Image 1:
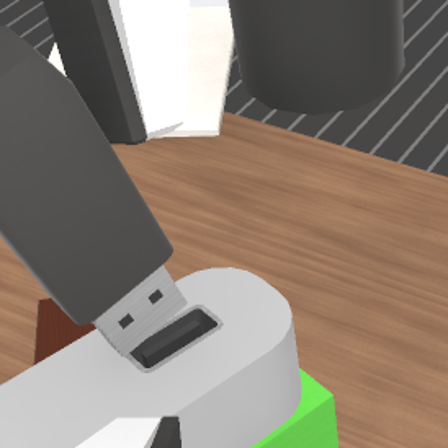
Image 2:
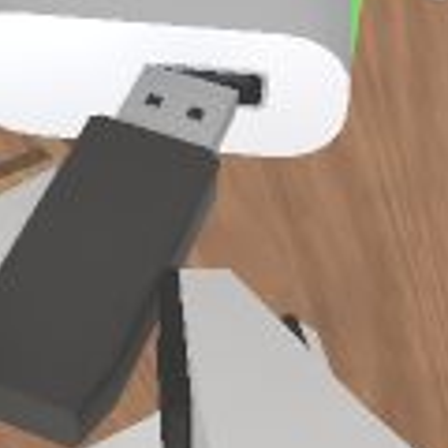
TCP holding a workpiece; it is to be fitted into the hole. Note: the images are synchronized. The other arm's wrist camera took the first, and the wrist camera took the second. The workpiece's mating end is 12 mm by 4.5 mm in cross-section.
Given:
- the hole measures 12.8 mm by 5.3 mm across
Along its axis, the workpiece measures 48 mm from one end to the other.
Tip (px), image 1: (148, 323)
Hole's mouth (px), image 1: (173, 337)
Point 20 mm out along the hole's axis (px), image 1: (146, 232)
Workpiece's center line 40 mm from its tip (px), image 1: (7, 126)
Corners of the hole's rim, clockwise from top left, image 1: (126, 351), (198, 307), (219, 324), (147, 370)
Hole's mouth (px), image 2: (210, 86)
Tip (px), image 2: (191, 88)
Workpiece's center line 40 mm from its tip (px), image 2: (51, 345)
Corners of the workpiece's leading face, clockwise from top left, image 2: (146, 61), (239, 89), (236, 114), (145, 86)
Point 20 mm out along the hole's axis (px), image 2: (192, 209)
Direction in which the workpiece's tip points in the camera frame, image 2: [0.40, -0.71, 0.58]
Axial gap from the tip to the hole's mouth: 2.9 mm
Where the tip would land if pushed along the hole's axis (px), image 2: (194, 71)
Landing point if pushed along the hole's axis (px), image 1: (152, 337)

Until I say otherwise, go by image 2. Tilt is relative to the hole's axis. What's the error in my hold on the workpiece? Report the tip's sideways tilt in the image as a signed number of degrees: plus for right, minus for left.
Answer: 14°

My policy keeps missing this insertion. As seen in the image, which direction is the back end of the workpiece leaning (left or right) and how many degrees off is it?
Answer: Left, 14 degrees

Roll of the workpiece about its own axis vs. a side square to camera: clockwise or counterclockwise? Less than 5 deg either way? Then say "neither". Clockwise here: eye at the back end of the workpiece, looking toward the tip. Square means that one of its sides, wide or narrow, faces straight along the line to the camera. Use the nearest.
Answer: Counterclockwise

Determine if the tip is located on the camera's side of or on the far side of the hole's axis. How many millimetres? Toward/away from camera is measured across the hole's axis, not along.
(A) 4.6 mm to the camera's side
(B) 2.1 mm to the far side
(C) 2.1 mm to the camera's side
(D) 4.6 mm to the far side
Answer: C

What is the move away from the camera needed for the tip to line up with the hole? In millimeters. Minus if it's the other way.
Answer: 2.1

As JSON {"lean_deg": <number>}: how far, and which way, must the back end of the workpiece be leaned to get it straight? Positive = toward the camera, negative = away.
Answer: {"lean_deg": 2}
